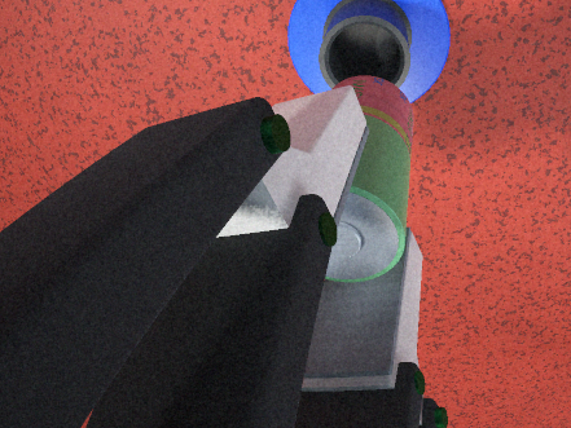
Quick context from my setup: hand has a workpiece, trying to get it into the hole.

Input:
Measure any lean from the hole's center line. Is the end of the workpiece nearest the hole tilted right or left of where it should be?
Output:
right

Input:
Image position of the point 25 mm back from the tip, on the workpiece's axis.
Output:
[355, 167]

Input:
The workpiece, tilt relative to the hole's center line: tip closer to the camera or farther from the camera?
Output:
Closer

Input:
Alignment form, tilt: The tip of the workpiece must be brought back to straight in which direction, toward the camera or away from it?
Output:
The tip must be brought back 2° away from the camera.

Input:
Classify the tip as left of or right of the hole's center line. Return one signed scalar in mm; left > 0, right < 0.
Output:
-2.5

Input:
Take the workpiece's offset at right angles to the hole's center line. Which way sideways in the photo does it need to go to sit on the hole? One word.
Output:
left

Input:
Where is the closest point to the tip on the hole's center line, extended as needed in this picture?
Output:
[358, 114]

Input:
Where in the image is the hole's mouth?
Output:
[364, 60]

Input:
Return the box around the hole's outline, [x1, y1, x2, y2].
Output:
[328, 25, 400, 93]

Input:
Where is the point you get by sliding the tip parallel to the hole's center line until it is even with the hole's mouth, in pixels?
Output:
[371, 63]

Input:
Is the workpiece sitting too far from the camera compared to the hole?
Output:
Yes

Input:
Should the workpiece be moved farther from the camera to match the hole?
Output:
No

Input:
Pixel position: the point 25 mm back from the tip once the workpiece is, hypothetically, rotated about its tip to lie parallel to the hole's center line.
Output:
[365, 164]

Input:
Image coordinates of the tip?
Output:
[367, 117]
